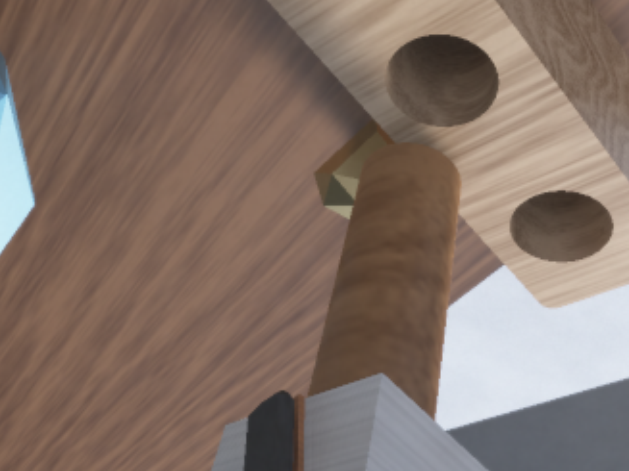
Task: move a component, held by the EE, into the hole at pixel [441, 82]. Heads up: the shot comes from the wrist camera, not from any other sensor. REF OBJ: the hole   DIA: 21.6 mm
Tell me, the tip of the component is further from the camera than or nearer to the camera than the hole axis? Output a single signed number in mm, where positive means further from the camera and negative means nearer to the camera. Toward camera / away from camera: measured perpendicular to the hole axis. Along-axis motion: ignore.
26
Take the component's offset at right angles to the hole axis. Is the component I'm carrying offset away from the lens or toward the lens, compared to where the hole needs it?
It's offset away from the lens.
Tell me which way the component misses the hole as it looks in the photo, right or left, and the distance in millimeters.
Left, 3 millimeters
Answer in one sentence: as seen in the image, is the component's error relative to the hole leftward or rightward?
Its error is leftward.
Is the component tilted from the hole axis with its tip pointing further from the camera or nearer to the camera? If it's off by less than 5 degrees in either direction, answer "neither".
neither
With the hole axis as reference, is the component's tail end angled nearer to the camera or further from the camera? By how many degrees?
nearer, 1 degree
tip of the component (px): [410, 181]
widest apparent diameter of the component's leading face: 101 px
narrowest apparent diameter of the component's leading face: 74 px
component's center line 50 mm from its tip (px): [376, 378]
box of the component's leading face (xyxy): [360, 142, 461, 217]
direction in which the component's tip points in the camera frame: [0.16, -0.66, 0.73]
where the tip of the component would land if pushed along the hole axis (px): [411, 178]
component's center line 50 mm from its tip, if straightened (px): [378, 381]
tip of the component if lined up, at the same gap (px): [441, 85]
